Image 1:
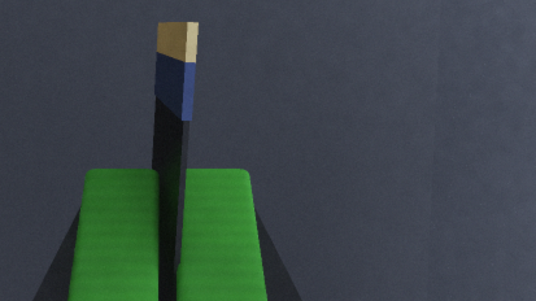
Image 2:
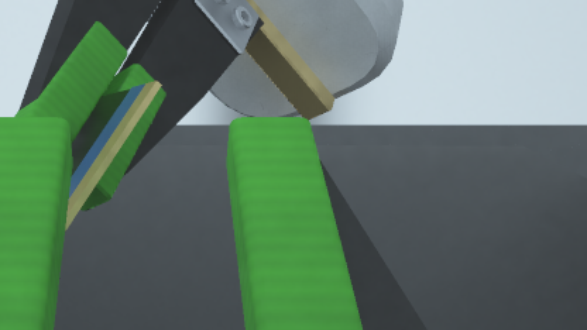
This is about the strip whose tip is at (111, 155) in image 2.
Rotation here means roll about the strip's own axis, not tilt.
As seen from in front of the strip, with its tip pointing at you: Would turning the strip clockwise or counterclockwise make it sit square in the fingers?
Clockwise
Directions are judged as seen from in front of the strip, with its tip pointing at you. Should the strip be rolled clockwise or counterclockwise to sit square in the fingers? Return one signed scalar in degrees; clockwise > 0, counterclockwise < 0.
7.2
